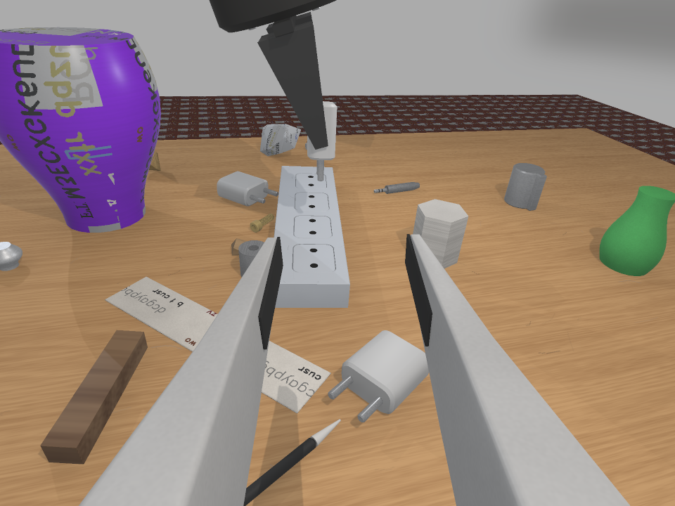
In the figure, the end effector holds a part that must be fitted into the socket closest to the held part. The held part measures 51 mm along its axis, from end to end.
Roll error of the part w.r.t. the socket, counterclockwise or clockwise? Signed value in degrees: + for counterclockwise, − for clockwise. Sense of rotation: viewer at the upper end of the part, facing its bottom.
0
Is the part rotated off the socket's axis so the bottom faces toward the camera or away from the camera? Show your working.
If it were straight, the part would be seen about 67° from end-on
It's seen about 77° from end-on
Its upper end leans 77 - 67 = 10° away from the camera, so its bottom points toward the camera
So: Toward
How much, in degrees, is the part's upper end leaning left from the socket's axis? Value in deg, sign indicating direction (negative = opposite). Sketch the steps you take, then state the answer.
Bottom at (319, 177)
10 mm back along its center line: (320, 163)
If it were straight, that would be at (320, 164)
The difference has a component of 0.1 px left
At about 1.41 px/mm, that's 0.1 / 1.41 = 0.1 mm
Its upper end leans asin(0.1 / 10) = 1° that way, so its bottom points right
So: 1
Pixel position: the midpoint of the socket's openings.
(312, 226)
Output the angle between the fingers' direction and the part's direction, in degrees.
21°
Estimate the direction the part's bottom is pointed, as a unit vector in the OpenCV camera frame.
[-0.05, 0.92, 0.38]
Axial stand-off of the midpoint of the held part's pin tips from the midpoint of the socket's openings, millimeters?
40.1 mm
